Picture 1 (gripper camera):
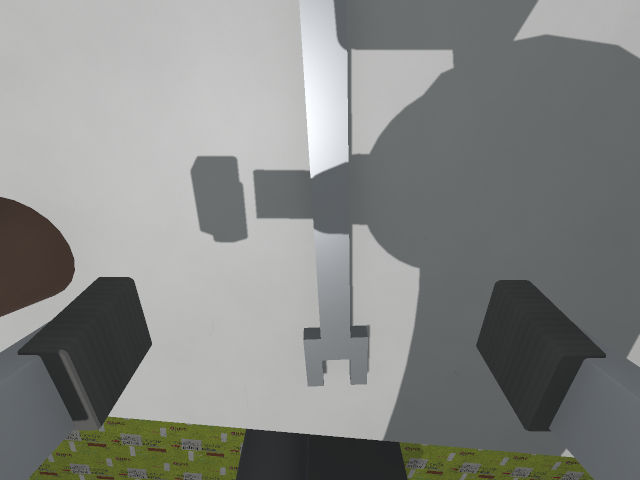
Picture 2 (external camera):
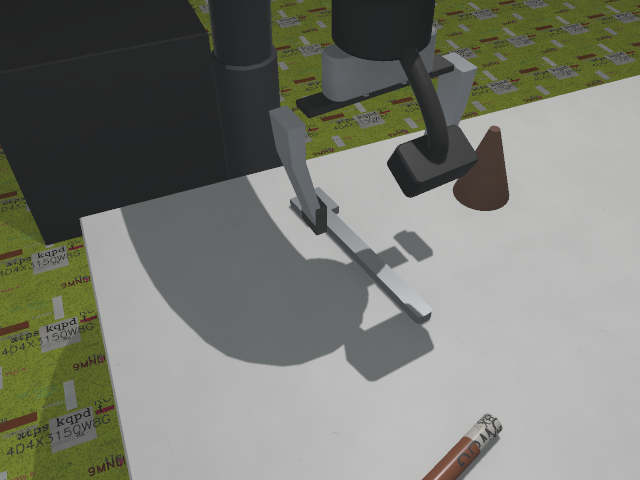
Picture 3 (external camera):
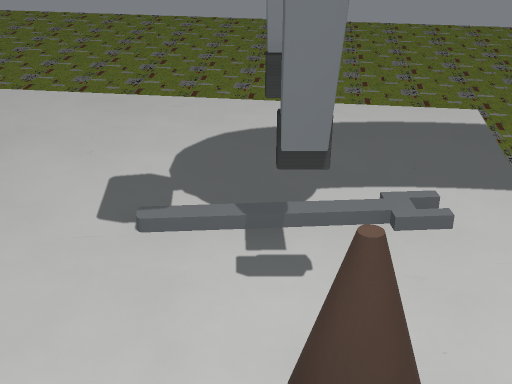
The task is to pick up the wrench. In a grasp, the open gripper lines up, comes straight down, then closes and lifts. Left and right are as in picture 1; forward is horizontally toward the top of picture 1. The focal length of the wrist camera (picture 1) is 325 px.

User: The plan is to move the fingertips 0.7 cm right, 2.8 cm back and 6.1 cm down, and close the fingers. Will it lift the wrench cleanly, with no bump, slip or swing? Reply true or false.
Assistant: true

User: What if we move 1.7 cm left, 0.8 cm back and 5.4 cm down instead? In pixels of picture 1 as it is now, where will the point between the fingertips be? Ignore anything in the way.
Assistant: (280, 252)

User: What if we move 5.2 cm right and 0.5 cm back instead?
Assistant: (482, 326)

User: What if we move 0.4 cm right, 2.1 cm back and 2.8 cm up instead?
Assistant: (330, 451)
